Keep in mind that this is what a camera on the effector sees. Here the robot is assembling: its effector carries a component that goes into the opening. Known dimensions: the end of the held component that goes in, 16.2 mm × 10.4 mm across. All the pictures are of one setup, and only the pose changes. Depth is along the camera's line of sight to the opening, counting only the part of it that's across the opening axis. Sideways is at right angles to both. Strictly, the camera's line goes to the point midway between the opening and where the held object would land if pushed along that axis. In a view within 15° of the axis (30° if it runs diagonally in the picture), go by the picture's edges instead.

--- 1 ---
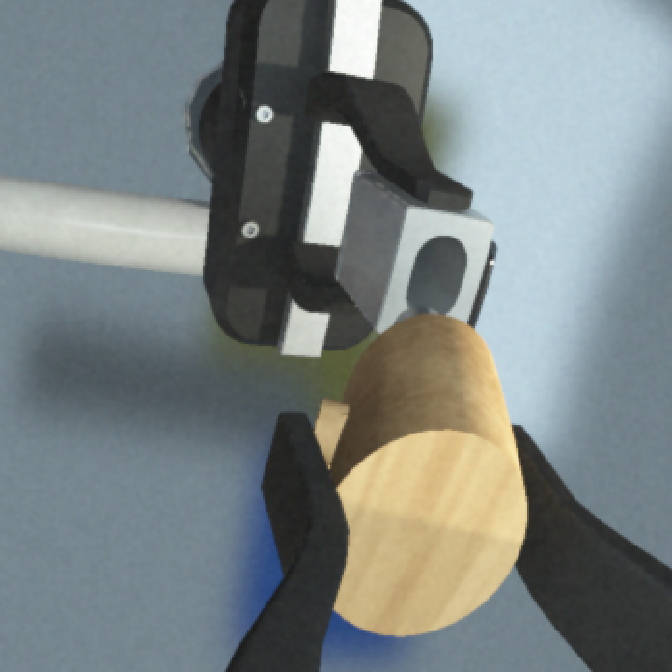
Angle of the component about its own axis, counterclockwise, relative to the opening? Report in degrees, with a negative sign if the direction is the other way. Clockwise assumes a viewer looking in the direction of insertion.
0

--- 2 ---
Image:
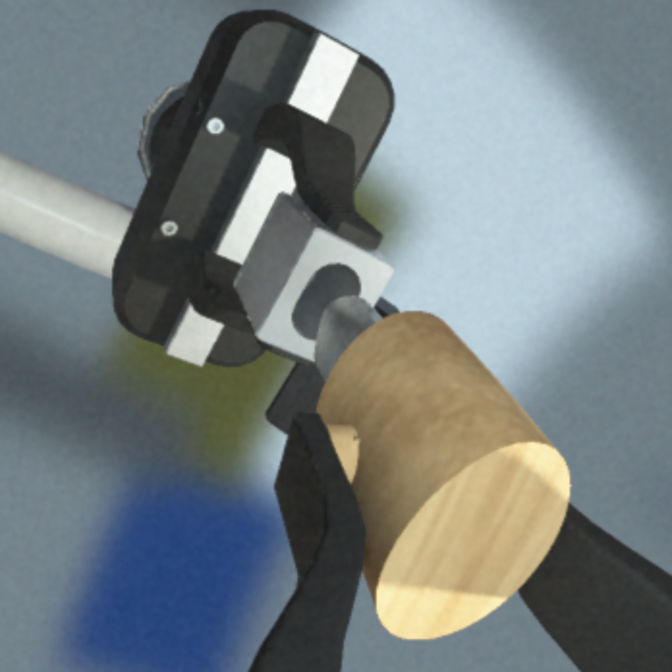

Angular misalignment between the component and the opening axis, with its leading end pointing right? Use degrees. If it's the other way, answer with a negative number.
-1

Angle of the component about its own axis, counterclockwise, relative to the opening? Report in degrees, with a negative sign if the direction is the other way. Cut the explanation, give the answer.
19

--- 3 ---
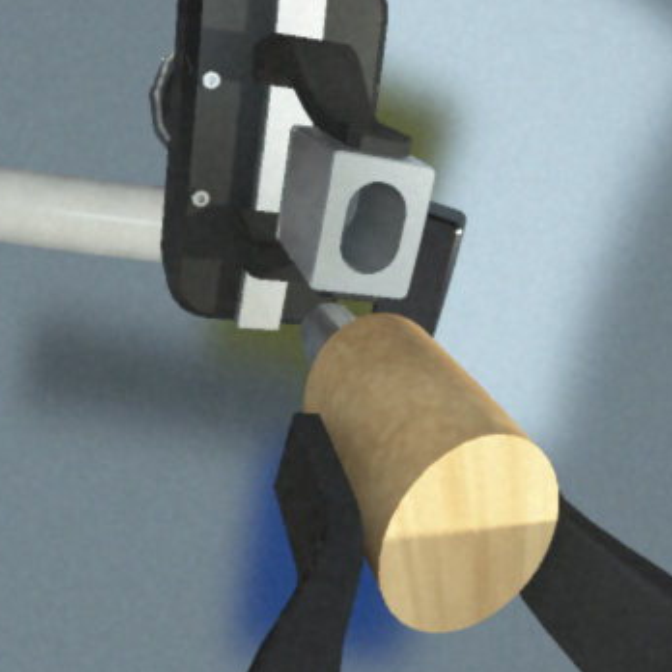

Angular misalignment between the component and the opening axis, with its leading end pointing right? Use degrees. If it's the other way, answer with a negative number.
-4

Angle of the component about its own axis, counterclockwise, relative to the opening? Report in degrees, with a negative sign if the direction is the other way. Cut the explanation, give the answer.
29

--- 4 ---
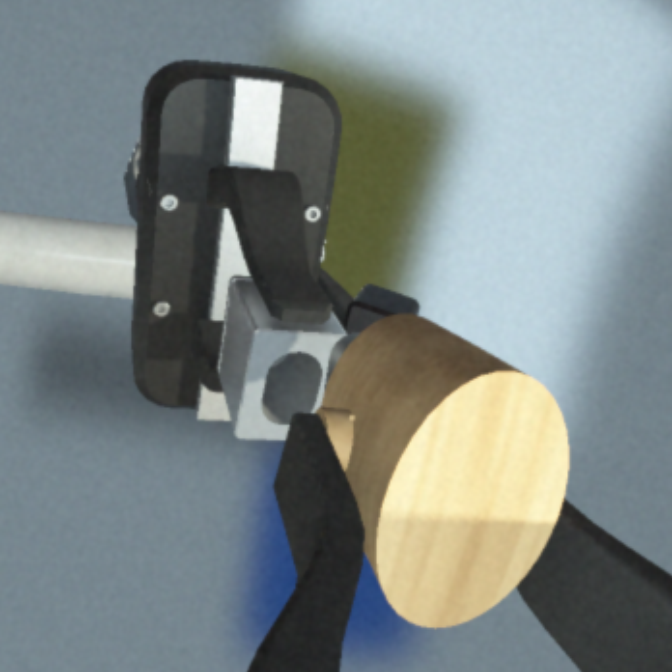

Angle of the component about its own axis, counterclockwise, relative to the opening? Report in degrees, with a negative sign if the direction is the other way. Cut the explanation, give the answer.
-1

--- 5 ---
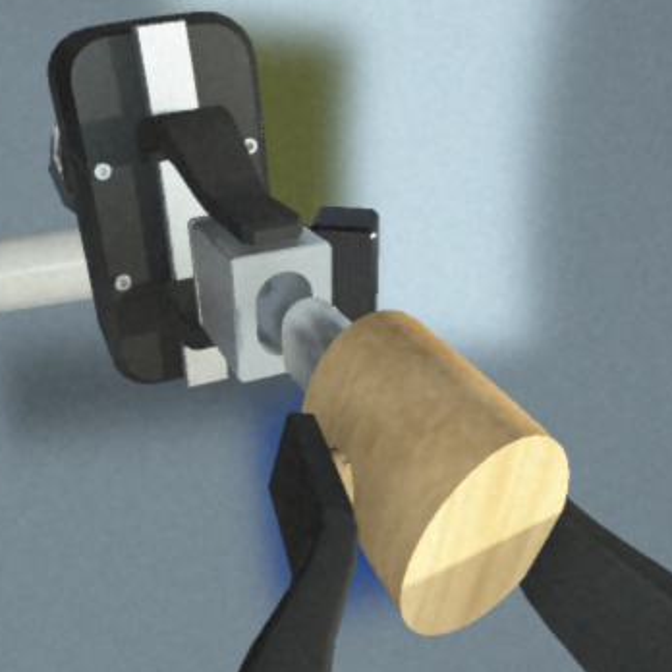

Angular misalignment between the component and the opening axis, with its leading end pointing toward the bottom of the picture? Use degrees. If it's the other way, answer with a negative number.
0

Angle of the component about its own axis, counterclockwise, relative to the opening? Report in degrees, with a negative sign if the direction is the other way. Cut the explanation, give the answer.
0

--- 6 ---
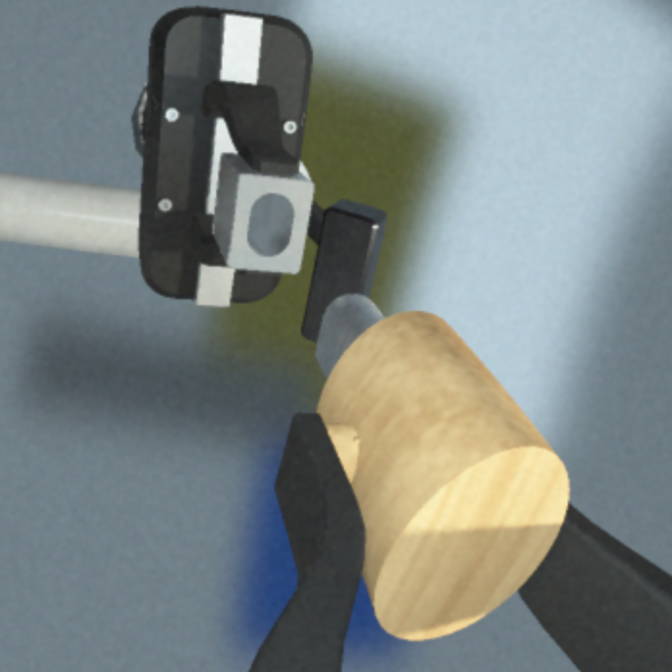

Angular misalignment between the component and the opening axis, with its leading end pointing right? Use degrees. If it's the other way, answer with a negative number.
0

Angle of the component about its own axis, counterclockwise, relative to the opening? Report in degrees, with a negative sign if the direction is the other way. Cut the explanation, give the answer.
0

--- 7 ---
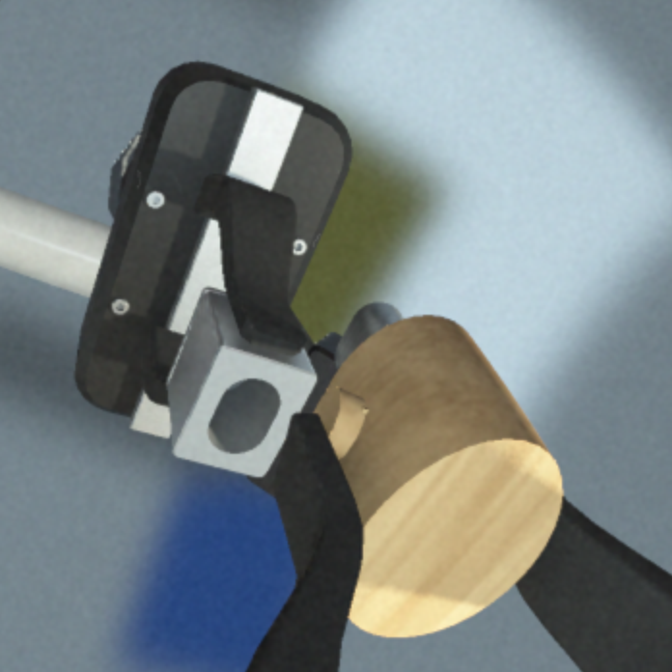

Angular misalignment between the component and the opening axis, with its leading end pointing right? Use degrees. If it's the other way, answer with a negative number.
5

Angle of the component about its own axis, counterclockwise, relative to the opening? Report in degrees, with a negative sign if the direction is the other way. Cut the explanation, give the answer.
-2

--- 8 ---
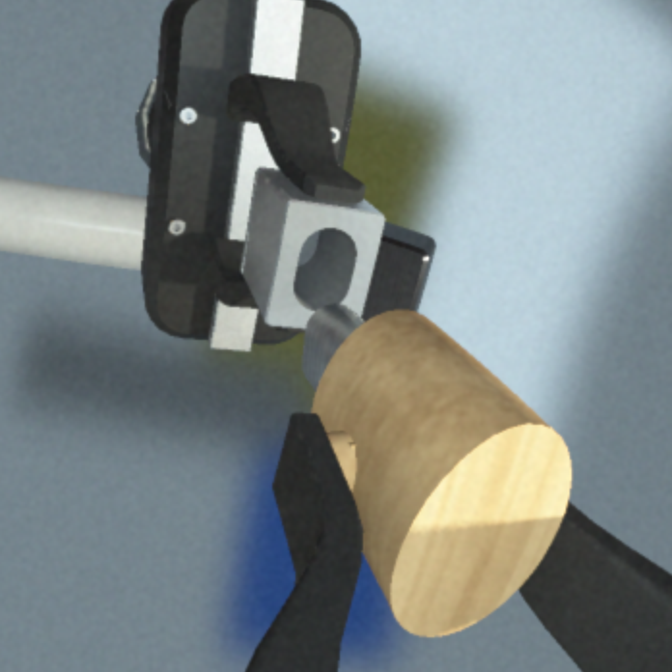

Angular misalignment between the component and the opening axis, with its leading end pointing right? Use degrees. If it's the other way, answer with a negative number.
-4

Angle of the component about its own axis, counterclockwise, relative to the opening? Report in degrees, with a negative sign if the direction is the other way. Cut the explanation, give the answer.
6
